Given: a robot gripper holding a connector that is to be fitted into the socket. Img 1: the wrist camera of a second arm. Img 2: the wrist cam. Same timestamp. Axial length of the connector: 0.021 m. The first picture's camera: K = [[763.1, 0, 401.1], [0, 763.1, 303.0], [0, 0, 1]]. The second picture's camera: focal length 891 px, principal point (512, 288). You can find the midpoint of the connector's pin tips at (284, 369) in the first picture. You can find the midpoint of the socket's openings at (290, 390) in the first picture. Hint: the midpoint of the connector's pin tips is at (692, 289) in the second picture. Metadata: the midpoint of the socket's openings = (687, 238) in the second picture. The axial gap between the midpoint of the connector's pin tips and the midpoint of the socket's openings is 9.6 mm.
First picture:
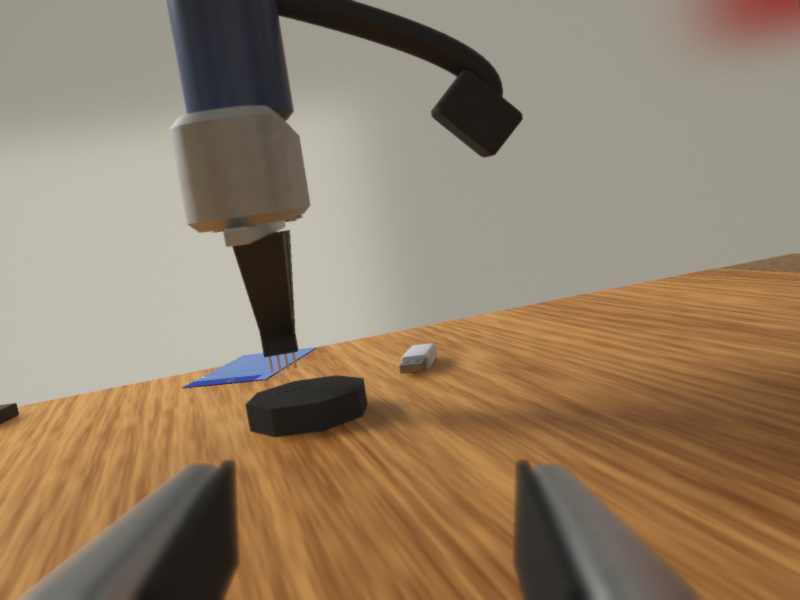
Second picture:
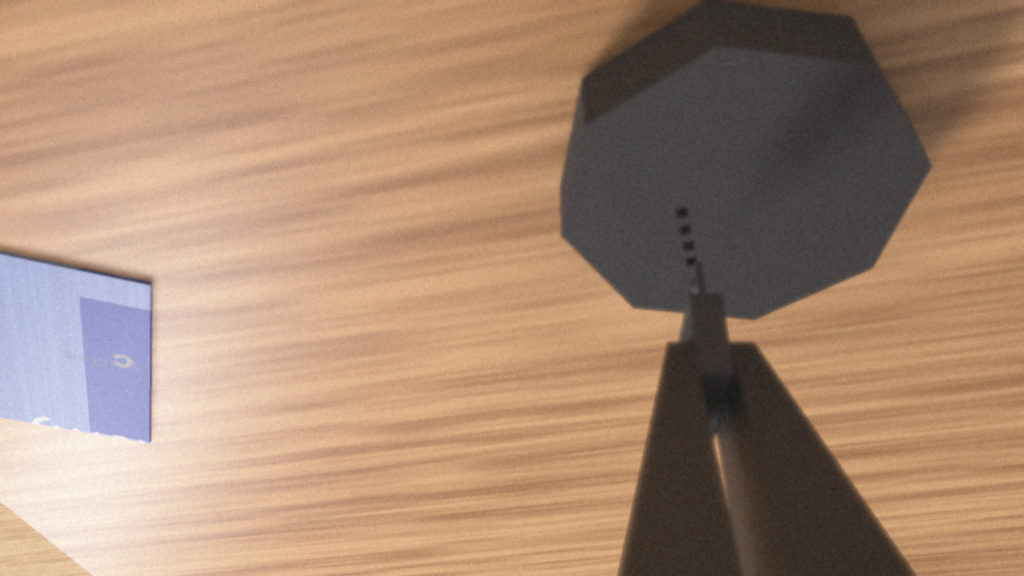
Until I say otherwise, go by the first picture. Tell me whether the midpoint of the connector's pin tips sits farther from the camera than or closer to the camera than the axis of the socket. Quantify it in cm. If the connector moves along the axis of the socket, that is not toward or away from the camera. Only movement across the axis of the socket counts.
0.04 cm farther

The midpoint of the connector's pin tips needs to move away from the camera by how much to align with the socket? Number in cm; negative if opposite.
-0.04

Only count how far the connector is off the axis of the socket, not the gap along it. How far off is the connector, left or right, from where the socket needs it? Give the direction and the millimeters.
1.3 mm left

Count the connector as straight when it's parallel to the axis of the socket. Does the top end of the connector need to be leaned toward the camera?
Yes

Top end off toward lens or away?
away

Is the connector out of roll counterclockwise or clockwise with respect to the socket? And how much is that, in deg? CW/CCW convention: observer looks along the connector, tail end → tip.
16° clockwise
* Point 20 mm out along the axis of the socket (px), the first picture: (283, 346)
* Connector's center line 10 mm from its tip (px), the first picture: (280, 347)
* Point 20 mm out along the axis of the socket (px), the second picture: (703, 338)
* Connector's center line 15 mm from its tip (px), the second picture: (702, 371)
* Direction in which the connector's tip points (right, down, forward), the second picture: [0.05, -0.73, 0.68]
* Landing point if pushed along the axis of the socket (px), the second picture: (685, 244)
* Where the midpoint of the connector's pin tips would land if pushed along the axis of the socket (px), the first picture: (287, 390)

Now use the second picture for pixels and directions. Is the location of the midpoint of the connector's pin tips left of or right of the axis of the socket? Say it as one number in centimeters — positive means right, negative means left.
-0.05
